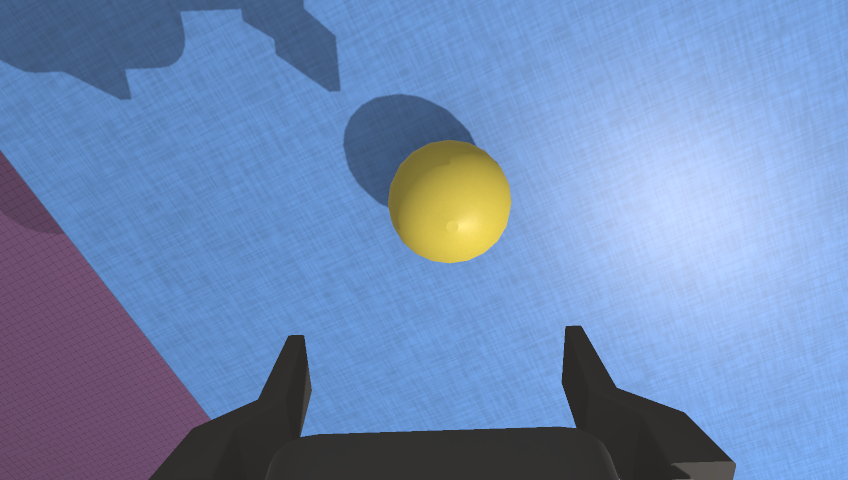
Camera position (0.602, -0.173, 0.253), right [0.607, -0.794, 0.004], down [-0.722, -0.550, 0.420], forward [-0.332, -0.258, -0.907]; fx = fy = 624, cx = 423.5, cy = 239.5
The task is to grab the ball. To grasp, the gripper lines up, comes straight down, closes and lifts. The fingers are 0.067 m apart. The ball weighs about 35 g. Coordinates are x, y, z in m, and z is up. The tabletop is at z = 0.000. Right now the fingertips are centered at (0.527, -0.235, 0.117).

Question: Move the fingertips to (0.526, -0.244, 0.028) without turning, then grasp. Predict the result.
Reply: It's held firmly, and lifts cleanly.

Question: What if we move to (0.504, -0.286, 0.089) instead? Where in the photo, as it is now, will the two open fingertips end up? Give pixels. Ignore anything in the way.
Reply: (414, 433) and (613, 427)

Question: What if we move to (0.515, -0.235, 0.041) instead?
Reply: (324, 263) and (500, 257)

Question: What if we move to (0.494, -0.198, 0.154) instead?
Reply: (48, 479) and (363, 469)

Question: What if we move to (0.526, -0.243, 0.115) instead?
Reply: (334, 376) and (582, 367)

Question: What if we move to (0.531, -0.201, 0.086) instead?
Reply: (238, 231) and (467, 223)

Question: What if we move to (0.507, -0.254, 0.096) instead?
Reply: (335, 394) and (549, 387)
